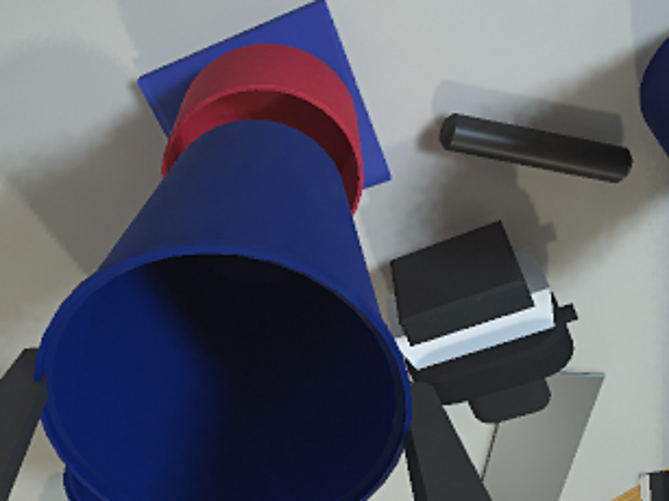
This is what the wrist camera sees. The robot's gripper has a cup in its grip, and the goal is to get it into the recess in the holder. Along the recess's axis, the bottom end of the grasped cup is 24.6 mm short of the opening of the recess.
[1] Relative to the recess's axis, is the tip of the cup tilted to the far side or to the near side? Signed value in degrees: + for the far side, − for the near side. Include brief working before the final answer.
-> Tip at (255, 206)
50 mm back along its center line: (237, 305)
If it were straight, that would be at (240, 324)
The difference has a component of 17.4 px to the near side
At about 3.68 px/mm, that's 17.4 / 3.68 = 4.7 mm
Its tail end leans asin(4.7 / 50) = 5° that way, so its tip points to the far side
So: 5
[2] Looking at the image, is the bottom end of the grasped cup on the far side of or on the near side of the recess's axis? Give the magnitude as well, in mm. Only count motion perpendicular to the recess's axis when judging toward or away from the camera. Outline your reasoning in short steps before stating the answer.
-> Tip at (255, 206), recess at (261, 182)
Gap along the axis ≈ 24.6 mm
Pushed straight in, it lands at (260, 165)
Its miss has a component of 16.9 px to the near side
Scale that way ≈ 2.98 px/mm
Offset = 16.9 / 2.98 = 5.7 mm
So: 5.7 mm to the near side
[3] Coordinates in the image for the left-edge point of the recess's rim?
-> (165, 170)
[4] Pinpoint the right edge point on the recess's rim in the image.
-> (357, 193)
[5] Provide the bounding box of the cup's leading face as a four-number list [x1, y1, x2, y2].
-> [166, 119, 345, 284]
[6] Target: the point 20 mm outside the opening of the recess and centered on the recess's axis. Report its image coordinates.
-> (257, 216)
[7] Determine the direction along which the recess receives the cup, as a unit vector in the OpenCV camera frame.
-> [0.08, -0.57, 0.82]
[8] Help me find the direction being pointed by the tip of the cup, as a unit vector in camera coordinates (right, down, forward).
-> [0.09, -0.49, 0.87]
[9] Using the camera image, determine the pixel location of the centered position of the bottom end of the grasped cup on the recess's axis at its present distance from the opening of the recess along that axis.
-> (256, 224)
